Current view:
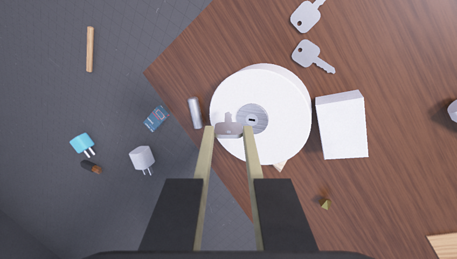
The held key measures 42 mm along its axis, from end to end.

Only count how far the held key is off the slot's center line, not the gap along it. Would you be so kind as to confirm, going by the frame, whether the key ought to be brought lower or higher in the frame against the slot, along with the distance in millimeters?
Lower, 14 mm

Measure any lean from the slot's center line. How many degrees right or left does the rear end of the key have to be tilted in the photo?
20.7° left.

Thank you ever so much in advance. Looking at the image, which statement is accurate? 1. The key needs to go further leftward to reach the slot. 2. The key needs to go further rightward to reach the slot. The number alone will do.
2
